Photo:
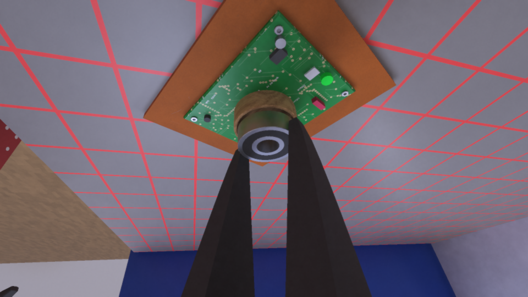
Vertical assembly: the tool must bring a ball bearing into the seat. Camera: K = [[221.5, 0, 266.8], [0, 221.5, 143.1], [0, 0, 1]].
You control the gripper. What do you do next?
It's lined up and straight, so guide it straight in.
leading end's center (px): (266, 130)
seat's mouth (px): (266, 128)
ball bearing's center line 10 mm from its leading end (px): (267, 143)
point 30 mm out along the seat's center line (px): (270, 168)
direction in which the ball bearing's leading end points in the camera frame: [-0.08, -0.81, 0.58]
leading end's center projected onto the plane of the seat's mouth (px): (266, 128)
